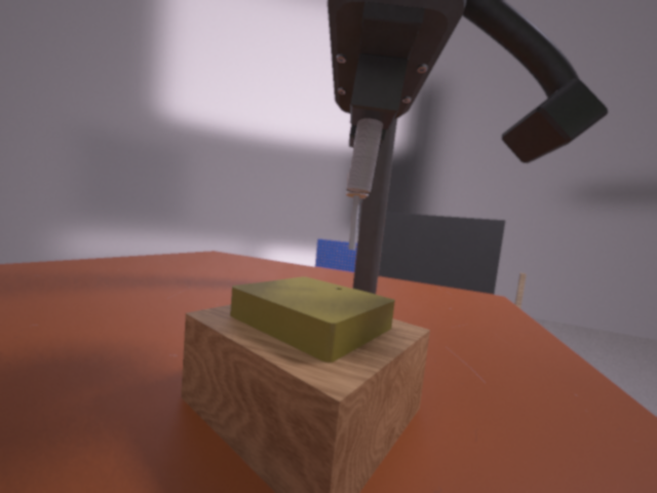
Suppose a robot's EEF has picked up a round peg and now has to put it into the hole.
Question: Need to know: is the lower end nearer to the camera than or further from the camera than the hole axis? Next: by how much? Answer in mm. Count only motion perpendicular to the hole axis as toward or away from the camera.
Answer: Can't tell exactly from this view: probably between 10.0 mm nearer and 3.0 mm further. I'd look again from closer, or from another side.
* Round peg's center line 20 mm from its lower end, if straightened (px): [355, 216]
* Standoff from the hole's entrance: 25.3 mm

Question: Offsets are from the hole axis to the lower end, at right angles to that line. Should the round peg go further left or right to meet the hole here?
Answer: left

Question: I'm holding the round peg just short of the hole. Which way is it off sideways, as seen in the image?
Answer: Right.
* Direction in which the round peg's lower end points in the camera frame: [-0.09, 1.00, 0.01]
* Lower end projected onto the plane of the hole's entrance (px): [347, 291]
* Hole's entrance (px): [338, 288]
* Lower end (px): [351, 249]
